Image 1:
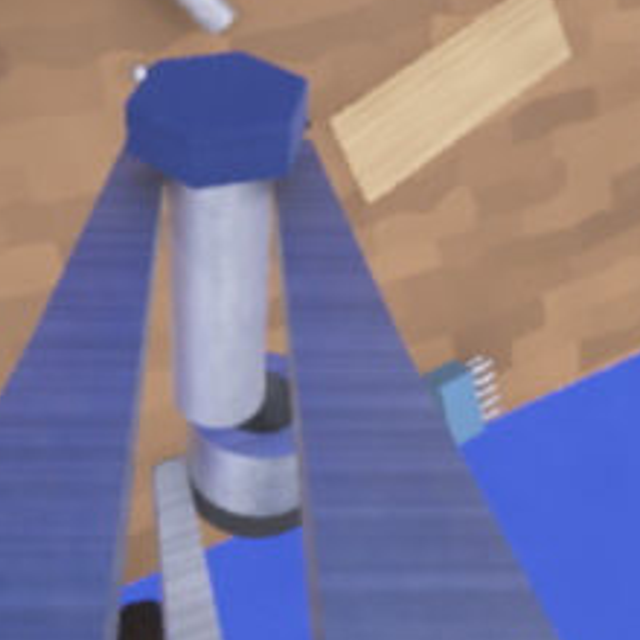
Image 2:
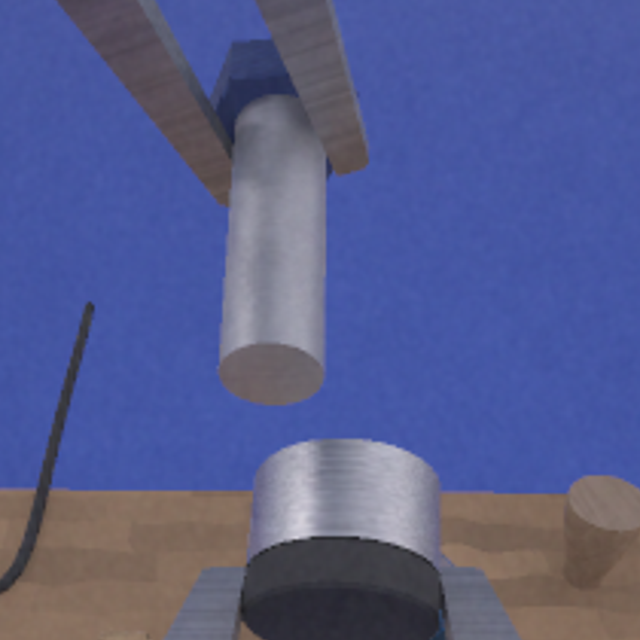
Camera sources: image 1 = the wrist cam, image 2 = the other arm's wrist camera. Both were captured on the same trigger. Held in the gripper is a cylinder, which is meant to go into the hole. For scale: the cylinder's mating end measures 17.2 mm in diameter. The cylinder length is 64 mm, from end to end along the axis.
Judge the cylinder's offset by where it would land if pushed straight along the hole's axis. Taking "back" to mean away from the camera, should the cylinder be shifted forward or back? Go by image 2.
back
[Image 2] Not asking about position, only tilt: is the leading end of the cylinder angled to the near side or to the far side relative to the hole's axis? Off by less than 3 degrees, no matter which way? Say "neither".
neither
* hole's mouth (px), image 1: (259, 400)
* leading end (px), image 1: (218, 391)
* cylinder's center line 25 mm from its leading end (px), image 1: (218, 288)
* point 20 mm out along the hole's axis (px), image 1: (265, 326)
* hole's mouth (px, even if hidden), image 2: (347, 489)
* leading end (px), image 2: (271, 375)
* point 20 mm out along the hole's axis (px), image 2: (352, 388)
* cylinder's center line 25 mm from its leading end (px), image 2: (276, 256)
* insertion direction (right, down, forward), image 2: [-0.05, 0.90, -0.44]
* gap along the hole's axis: 15 mm
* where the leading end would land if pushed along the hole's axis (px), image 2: (263, 456)
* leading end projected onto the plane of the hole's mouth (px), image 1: (215, 449)
